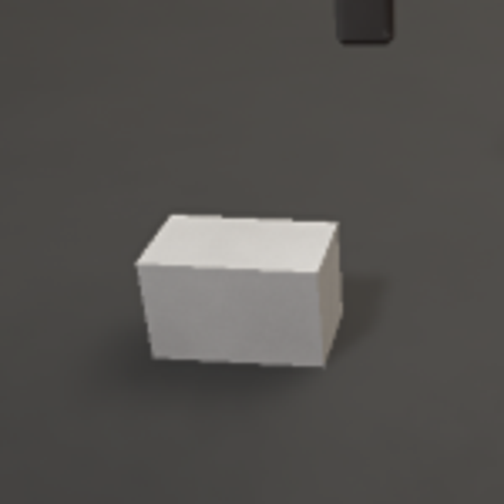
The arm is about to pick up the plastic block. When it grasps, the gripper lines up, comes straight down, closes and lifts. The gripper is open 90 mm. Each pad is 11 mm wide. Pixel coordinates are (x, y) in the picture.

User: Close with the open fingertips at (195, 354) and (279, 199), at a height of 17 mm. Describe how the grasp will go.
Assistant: It's held firmly, and lifts cleanly.
